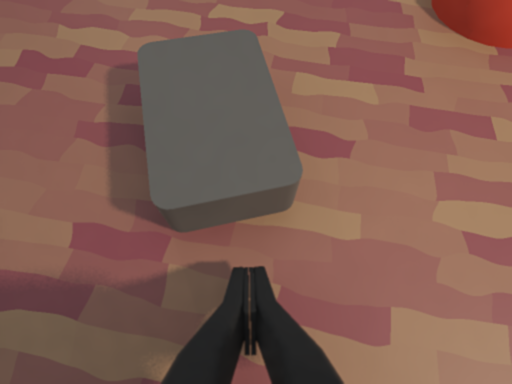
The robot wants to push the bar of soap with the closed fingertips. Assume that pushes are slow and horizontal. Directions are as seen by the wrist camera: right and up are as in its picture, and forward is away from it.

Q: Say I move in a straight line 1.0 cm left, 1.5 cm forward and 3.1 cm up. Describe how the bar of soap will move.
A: It slides along with almost no turn.
